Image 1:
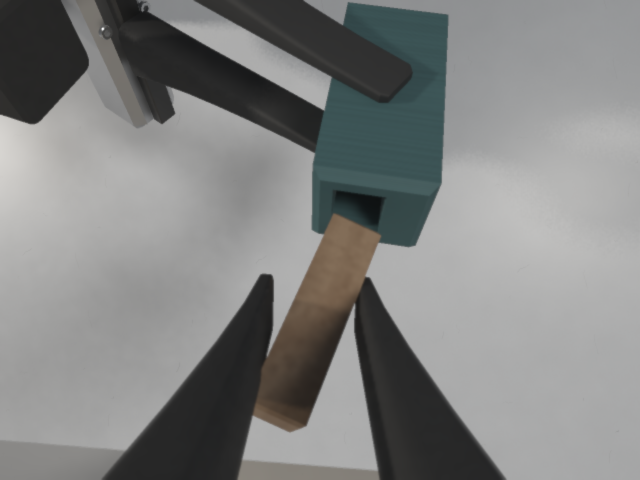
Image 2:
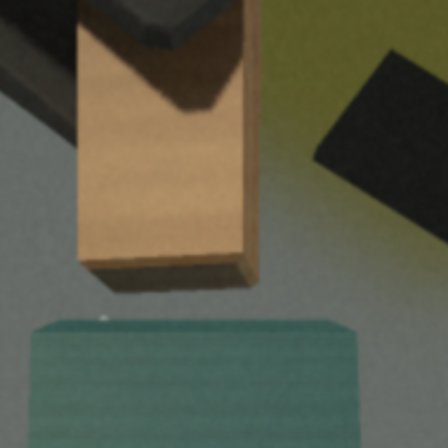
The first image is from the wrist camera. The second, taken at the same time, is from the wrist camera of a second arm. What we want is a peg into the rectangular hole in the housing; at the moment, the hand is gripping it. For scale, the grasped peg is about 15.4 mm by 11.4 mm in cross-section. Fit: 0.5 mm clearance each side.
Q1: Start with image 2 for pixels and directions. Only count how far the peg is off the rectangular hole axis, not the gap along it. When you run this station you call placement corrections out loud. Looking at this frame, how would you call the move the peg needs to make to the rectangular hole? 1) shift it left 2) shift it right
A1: 2
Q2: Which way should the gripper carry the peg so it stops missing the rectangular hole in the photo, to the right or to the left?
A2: It should carry it to the right.
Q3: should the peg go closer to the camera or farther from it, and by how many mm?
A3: farther from the camera, 0.8 mm
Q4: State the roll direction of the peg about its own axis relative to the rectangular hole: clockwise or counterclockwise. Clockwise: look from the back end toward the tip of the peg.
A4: Clockwise
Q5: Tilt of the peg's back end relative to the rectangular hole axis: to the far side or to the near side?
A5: Near side
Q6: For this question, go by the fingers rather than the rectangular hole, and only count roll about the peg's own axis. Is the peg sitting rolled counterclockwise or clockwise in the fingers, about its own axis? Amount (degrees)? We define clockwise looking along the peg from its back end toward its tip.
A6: Clockwise, 10.9°
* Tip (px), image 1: [349, 237]
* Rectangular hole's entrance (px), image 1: [356, 213]
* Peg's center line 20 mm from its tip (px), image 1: [317, 312]
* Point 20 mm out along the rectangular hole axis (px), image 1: [345, 287]
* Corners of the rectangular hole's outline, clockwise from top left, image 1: [332, 189], [387, 197], [377, 234], [329, 227]
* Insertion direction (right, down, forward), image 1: [0.16, -0.86, 0.48]
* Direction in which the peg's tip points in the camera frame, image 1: [0.37, -0.81, 0.45]
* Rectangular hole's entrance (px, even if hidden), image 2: [187, 360]
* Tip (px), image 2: [171, 279]
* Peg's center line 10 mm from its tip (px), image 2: [172, 174]
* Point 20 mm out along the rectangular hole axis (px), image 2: [187, 169]
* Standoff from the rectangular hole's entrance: 7.9 mm
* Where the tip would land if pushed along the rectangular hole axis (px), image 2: [171, 356]
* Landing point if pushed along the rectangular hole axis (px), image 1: [353, 209]
